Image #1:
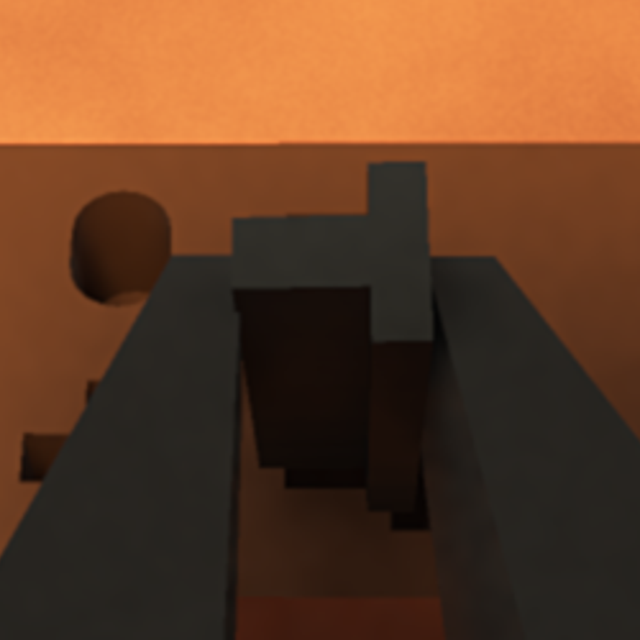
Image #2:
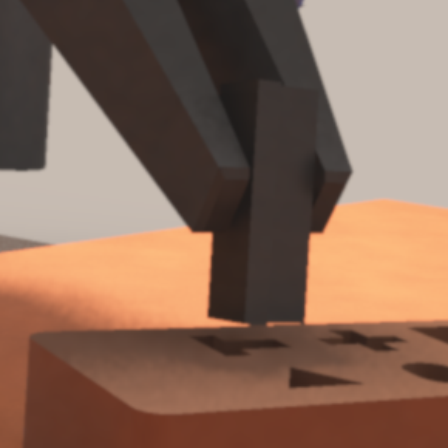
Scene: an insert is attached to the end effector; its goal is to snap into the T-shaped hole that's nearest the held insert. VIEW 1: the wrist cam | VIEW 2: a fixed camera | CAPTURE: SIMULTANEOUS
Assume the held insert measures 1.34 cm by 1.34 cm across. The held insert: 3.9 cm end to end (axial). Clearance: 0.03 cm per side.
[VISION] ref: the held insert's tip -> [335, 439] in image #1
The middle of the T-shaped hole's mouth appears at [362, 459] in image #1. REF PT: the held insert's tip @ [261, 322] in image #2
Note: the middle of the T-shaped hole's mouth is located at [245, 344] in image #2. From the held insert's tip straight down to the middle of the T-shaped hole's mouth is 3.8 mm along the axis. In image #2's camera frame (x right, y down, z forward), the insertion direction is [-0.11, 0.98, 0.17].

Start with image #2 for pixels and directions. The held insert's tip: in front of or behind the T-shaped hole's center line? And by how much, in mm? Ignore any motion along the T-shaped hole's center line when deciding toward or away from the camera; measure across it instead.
1.2 mm behind
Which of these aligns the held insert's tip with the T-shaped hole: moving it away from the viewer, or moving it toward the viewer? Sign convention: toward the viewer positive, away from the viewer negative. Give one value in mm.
1.2
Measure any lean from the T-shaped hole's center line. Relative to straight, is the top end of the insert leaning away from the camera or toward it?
It leans 8 degrees away from the camera.
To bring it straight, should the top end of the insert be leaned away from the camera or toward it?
Lean it 8 degrees toward the camera.
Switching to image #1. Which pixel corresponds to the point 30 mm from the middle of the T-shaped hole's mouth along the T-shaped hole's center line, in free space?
[380, 280]
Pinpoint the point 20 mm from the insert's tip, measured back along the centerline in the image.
[332, 354]
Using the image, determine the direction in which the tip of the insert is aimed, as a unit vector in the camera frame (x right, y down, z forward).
[0.07, 0.38, 0.92]
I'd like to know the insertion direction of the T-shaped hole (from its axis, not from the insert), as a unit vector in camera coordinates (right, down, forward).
[0.03, 0.51, 0.86]
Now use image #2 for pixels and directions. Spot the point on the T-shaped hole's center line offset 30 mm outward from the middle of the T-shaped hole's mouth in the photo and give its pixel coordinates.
[261, 163]
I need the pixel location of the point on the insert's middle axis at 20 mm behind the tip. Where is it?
[268, 201]
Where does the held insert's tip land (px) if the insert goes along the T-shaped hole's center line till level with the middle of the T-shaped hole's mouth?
[259, 344]
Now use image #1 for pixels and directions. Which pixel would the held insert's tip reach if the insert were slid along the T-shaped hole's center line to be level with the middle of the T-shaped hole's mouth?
[333, 458]
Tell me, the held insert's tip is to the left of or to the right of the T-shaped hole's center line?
left
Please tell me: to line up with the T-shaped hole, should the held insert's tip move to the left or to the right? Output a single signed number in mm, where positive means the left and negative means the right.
-2.6
